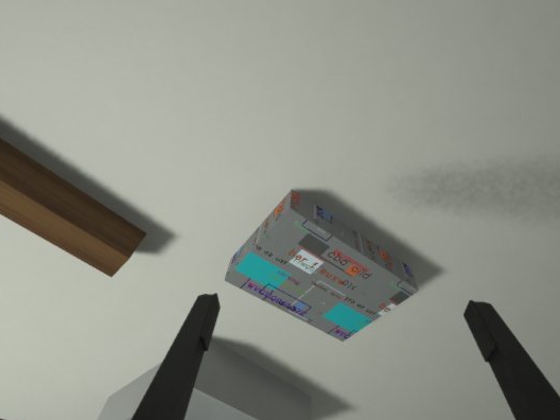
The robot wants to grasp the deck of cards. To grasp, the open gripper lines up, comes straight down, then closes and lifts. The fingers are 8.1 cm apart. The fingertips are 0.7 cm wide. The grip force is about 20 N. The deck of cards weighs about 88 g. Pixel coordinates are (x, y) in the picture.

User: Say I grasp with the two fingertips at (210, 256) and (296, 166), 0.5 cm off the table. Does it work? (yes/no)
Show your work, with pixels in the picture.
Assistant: Way in: clear.
Between the pads: nothing. They close 0.4 cm to the side of it.
Answer: no
